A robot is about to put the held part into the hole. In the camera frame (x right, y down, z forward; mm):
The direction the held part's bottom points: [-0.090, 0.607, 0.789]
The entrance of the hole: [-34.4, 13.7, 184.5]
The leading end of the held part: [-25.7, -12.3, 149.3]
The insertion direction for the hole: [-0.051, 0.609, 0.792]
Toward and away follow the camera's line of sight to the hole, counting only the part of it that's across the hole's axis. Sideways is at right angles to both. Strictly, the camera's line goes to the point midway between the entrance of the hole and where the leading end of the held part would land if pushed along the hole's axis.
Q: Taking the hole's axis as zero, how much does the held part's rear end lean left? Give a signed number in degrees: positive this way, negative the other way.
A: -2
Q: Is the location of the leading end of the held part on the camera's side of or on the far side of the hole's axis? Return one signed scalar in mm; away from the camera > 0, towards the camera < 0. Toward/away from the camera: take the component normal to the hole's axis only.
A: -2.3
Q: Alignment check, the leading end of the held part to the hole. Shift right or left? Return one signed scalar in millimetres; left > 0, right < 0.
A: 6.1
